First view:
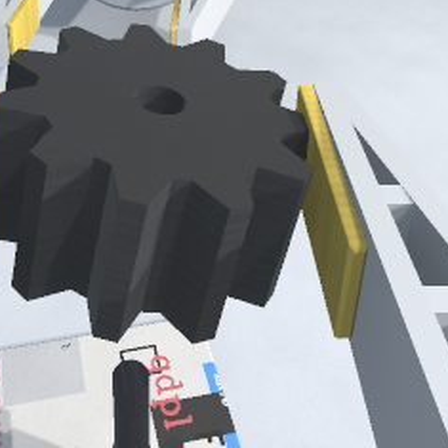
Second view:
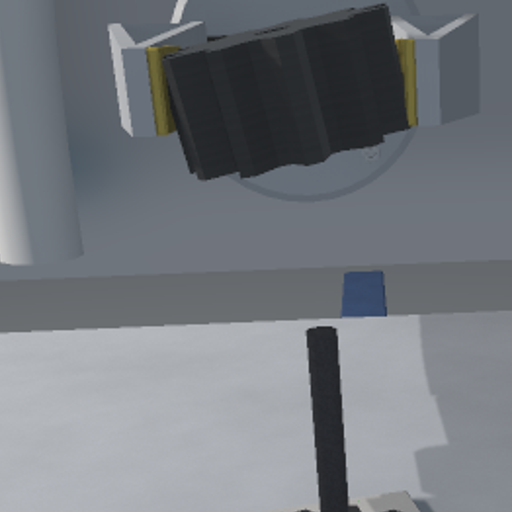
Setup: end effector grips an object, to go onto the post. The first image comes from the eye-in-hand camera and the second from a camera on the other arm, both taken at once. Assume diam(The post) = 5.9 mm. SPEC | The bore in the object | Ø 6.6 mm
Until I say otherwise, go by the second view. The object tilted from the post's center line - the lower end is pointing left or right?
Right
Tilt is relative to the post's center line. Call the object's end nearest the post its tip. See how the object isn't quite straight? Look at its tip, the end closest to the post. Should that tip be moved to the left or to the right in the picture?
Left
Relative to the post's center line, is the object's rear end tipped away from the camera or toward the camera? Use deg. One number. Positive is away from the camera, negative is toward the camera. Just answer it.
-3
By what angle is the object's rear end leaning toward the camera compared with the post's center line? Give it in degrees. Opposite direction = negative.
3
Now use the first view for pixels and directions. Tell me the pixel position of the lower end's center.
(134, 220)
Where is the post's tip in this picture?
(130, 376)
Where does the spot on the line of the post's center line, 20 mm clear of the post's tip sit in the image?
(128, 287)
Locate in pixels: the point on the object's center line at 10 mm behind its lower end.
(147, 161)
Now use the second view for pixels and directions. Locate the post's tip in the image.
(321, 330)
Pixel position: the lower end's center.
(302, 147)
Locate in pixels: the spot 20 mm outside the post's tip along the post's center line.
(313, 224)
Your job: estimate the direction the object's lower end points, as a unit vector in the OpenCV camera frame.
[0.20, 0.87, 0.45]
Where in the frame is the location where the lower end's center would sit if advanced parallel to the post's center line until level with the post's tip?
(316, 330)
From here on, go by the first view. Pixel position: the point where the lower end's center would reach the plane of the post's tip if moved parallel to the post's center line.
(137, 379)
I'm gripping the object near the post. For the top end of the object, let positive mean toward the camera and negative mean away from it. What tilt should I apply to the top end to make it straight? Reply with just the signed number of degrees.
3
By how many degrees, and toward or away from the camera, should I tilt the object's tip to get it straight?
3 degrees, away from the camera.
